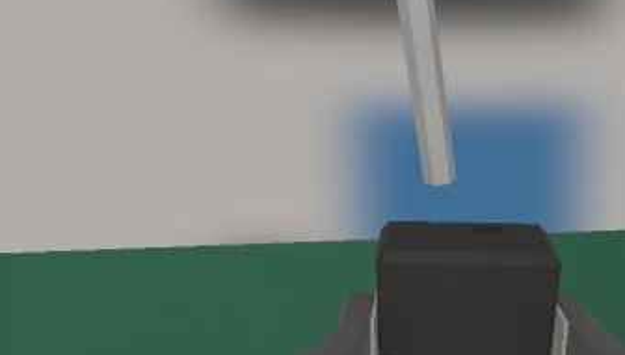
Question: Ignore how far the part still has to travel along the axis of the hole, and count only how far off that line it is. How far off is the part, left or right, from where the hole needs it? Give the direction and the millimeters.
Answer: 9.8 mm left

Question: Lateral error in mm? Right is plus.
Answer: -9.8 mm

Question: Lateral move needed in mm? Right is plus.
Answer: 9.8 mm

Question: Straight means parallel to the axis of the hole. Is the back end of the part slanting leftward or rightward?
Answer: It slants leftward.

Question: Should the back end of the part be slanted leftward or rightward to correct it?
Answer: It should be slanted rightward.
